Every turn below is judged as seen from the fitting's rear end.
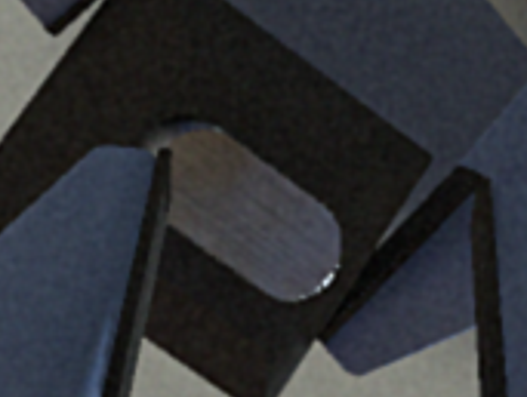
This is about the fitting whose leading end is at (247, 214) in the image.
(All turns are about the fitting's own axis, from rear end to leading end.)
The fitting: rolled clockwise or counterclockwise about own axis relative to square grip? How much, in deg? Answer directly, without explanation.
12.4° clockwise
